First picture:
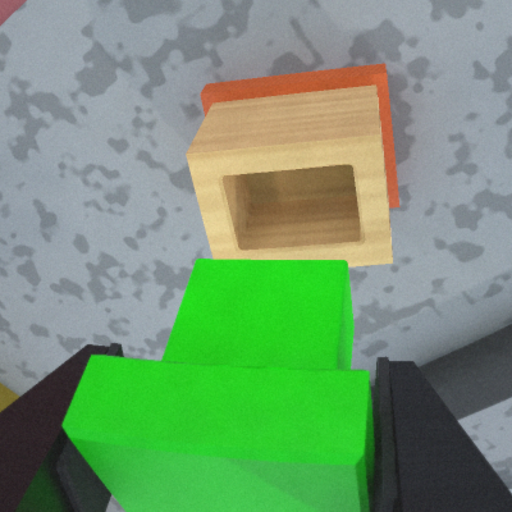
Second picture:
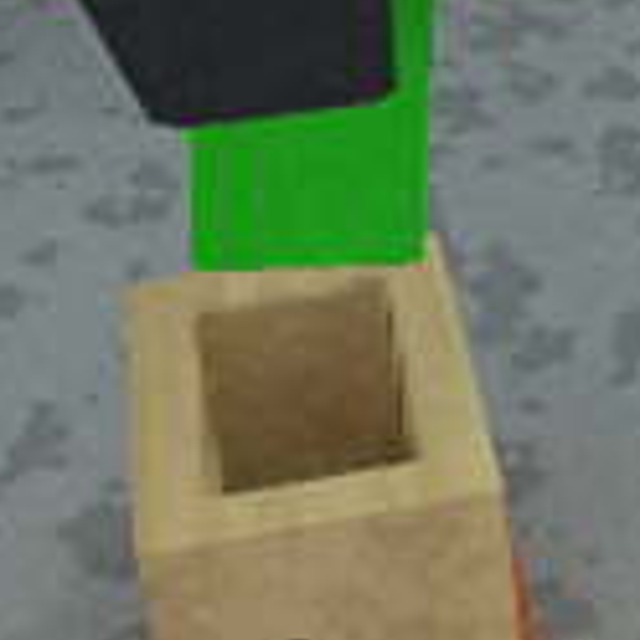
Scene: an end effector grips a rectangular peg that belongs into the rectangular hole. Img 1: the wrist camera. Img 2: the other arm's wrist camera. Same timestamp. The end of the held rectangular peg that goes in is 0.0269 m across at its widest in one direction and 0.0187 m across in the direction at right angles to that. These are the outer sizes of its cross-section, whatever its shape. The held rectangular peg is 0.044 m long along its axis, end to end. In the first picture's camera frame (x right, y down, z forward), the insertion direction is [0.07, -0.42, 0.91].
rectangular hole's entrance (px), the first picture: [292, 211]
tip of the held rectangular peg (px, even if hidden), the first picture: [277, 292]
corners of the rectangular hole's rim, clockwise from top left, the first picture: [220, 177], [352, 165], [362, 243], [238, 252]
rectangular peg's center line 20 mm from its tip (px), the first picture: [259, 382]
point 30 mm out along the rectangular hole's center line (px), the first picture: [276, 305]
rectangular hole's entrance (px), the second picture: [300, 379]
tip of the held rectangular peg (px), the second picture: [302, 178]
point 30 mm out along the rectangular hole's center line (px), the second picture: [252, 106]
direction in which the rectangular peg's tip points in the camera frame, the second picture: [-0.08, 0.81, 0.58]
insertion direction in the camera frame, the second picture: [0.06, 0.83, 0.55]
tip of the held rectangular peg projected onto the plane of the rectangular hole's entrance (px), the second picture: [335, 381]
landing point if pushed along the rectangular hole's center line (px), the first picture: [289, 224]
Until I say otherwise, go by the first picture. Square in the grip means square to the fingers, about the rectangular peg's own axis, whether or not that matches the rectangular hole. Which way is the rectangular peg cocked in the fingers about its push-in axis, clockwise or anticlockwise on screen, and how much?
anticlockwise, 5°
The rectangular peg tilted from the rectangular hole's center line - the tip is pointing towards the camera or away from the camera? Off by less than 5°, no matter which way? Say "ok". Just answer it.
towards
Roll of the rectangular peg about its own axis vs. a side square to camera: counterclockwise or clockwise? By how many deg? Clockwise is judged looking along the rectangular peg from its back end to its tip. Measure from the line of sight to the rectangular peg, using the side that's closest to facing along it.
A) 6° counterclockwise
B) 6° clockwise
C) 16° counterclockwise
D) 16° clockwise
C
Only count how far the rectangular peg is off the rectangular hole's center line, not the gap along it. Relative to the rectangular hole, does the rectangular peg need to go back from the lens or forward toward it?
Forward toward the lens, 3.3 mm.
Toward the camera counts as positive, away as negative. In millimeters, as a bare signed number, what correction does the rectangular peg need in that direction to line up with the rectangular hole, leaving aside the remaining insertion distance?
3.3
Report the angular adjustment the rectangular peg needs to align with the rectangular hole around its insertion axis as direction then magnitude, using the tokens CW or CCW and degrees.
CCW 3
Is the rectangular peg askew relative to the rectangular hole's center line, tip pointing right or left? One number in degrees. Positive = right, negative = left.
+1
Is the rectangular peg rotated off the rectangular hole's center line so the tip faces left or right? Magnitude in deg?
1° right
